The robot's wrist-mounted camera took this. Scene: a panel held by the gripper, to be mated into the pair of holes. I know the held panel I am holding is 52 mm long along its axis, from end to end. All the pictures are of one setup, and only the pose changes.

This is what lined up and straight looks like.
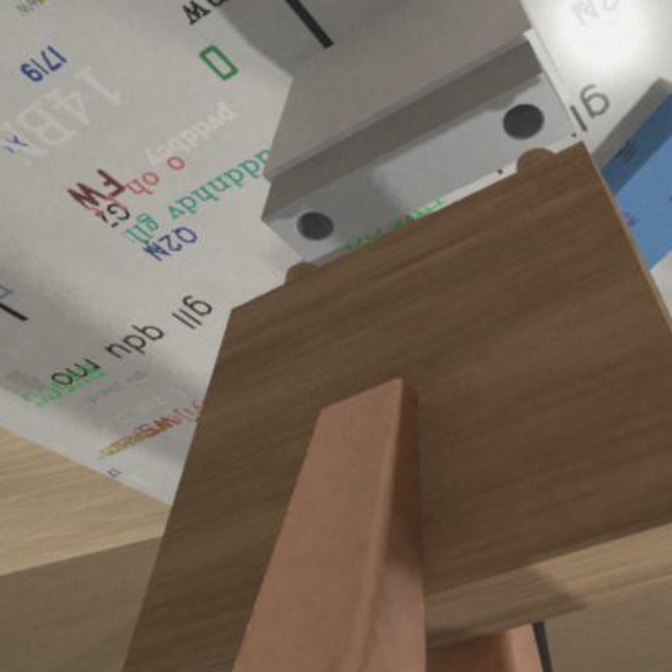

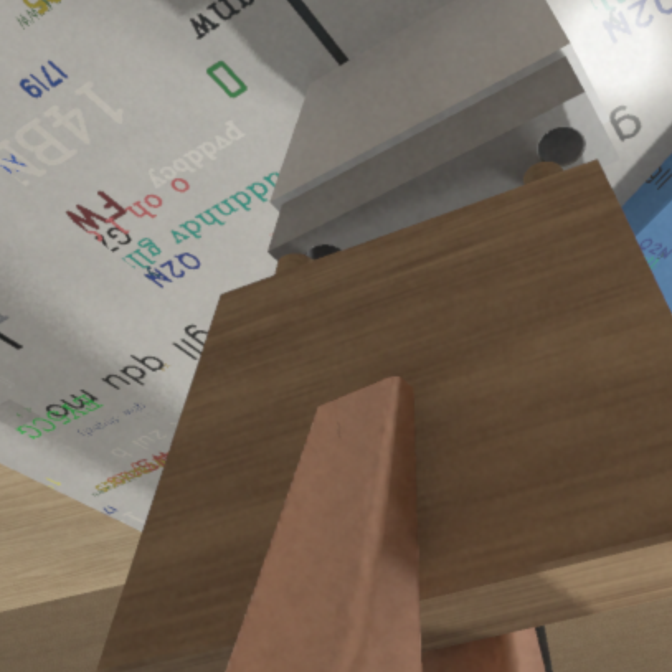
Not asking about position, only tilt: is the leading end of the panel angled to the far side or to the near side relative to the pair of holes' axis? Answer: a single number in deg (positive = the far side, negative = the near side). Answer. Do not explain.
-2
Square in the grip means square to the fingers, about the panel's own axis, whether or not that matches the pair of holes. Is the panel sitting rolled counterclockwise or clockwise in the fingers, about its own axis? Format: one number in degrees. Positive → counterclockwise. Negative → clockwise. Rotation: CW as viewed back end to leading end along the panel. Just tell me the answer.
-7
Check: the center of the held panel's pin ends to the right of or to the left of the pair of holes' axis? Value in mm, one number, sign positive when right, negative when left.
-4
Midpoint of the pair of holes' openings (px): (437, 207)
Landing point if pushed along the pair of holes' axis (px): (415, 220)

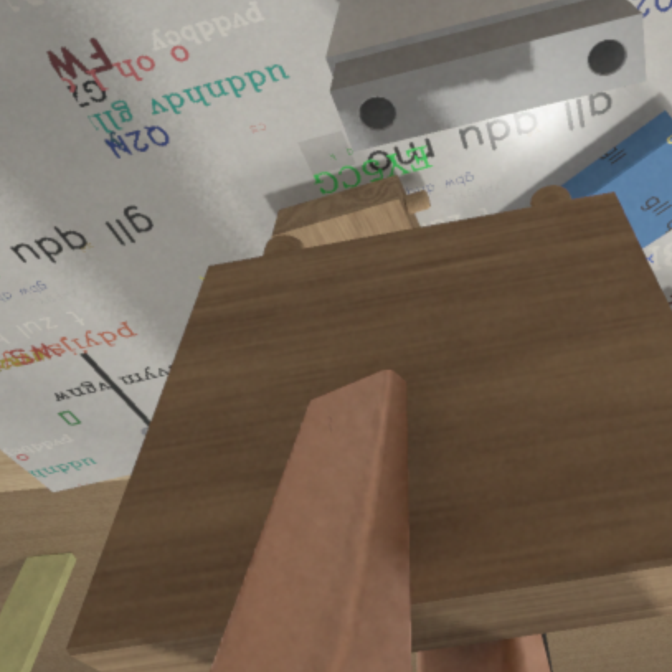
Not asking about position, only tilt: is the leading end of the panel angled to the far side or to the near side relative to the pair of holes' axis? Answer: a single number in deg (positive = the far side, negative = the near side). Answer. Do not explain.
-3
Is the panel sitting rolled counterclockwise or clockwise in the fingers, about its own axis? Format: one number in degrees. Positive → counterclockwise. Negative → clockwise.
-20
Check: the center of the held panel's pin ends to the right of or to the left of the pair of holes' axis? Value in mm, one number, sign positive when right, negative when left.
-17
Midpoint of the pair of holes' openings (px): (490, 86)
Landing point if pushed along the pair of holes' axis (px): (412, 148)

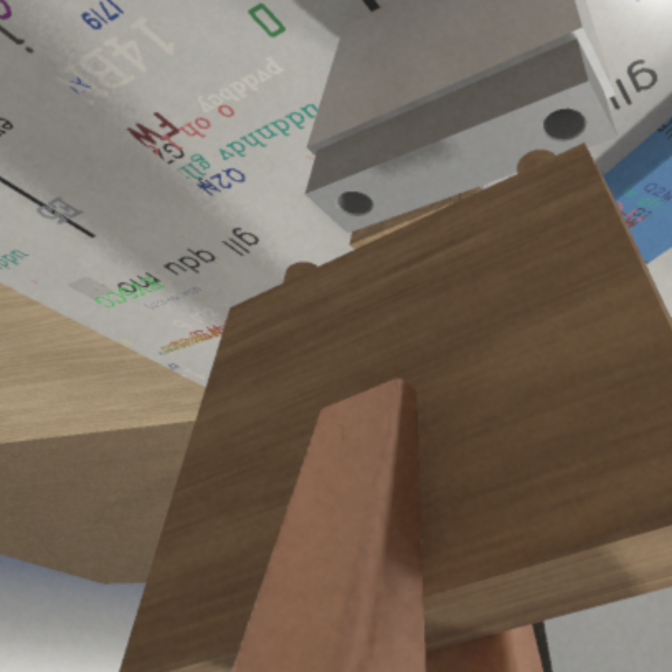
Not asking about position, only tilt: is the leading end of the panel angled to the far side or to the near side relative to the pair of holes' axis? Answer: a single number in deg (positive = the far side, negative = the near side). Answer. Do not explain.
8
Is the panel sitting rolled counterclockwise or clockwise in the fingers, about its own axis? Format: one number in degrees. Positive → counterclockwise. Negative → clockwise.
-1
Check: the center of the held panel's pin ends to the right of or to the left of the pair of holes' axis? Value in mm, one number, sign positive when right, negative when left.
-6
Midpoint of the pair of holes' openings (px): (451, 167)
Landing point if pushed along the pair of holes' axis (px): (420, 159)

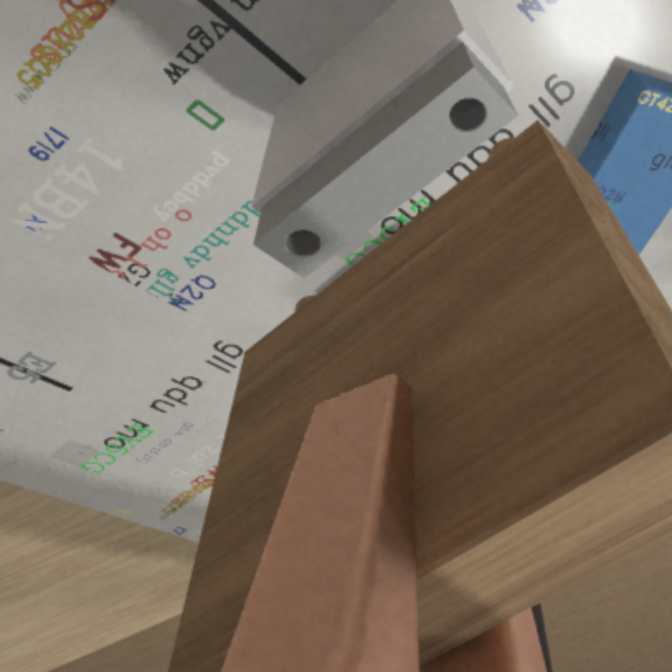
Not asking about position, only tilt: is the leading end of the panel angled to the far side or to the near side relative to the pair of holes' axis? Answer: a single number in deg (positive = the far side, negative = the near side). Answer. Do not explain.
2
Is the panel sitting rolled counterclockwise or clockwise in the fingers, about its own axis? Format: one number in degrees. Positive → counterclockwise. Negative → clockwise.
11
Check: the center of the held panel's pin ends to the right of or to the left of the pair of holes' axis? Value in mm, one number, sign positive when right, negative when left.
4
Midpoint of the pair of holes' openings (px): (381, 182)
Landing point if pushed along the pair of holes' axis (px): (398, 167)

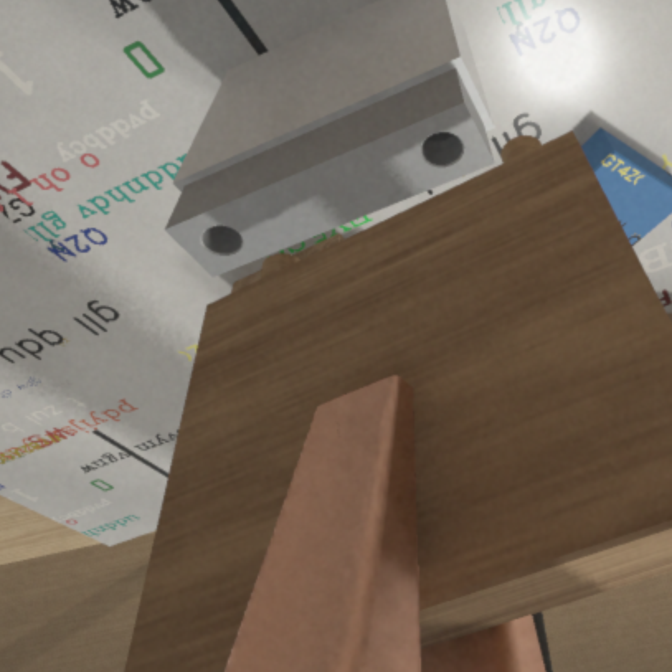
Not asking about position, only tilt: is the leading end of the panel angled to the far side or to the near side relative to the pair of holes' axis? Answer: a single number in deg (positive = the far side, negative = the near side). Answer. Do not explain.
-4
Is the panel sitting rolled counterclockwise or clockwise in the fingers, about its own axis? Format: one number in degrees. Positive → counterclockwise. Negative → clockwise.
-2
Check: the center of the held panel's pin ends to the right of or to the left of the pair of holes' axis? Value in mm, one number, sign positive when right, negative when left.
12
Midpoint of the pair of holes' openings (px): (328, 196)
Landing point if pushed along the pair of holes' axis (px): (395, 173)

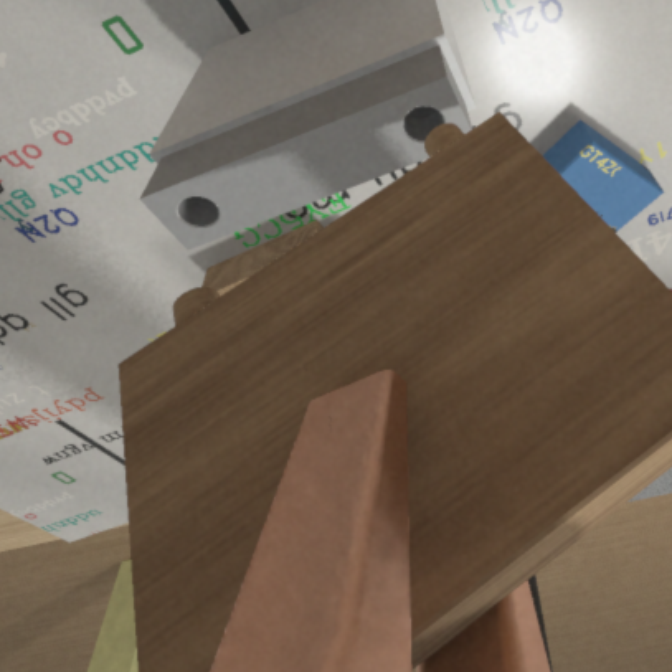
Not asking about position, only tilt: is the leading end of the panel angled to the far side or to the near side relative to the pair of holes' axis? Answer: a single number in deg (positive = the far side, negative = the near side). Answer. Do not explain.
-1
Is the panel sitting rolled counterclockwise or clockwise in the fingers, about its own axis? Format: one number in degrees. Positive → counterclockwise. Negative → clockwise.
-5
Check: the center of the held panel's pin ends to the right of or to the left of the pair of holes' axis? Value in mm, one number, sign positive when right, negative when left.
3
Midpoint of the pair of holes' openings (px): (308, 169)
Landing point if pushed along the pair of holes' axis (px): (328, 161)

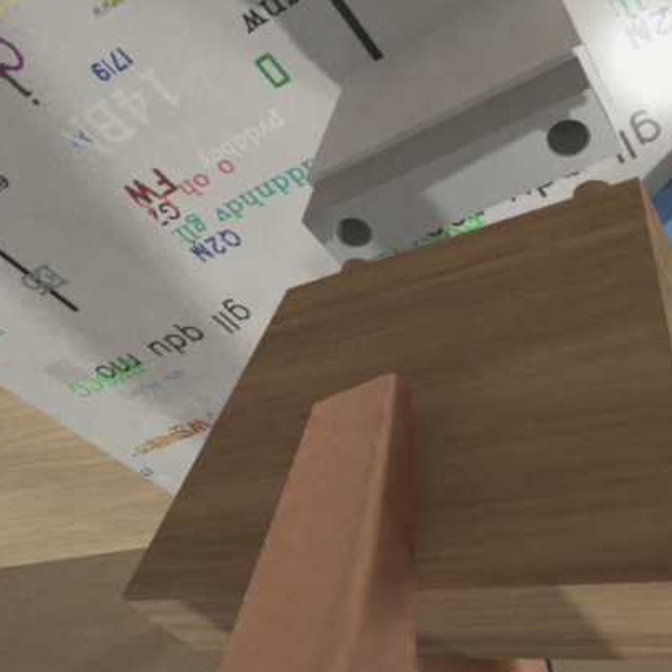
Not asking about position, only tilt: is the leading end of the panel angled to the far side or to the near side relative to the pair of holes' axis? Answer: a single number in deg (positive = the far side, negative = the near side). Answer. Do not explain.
0
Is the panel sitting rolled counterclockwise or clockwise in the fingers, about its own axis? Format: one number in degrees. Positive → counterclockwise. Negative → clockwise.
1
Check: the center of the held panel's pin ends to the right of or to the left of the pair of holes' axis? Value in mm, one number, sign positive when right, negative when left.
2
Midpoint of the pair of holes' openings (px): (453, 188)
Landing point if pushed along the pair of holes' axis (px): (466, 197)
